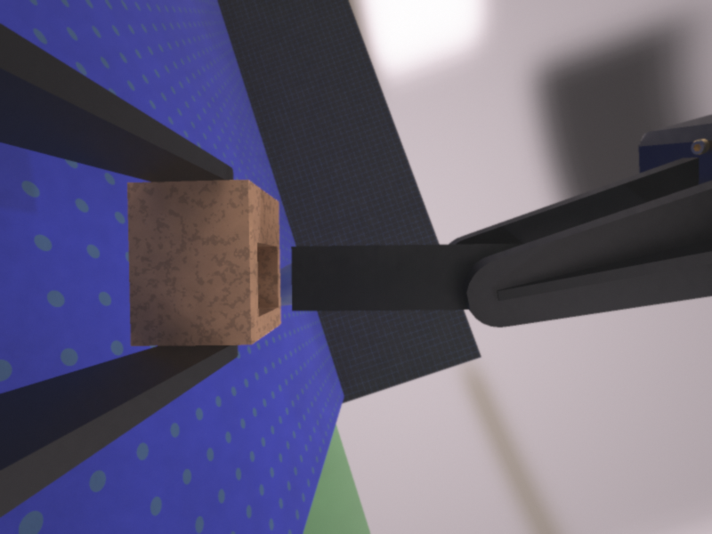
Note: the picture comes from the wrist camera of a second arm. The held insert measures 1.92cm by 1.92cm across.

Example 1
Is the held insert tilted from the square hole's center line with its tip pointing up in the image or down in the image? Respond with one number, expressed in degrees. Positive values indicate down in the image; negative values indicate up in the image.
0
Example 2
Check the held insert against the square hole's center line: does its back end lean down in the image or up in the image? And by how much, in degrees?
0°
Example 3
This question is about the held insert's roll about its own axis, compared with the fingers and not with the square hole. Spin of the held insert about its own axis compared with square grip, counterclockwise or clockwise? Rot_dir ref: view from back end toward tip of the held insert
clockwise
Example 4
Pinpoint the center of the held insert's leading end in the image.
(298, 277)
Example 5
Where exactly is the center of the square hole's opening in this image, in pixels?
(268, 278)
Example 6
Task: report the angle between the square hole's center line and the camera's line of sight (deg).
73°
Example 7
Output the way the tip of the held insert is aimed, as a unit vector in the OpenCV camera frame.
[-1.00, 0.01, 0.02]
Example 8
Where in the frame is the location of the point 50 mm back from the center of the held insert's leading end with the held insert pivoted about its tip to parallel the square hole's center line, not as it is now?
(452, 275)
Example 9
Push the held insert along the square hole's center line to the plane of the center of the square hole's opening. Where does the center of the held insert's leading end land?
(268, 278)
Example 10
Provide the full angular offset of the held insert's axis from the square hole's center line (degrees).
1°
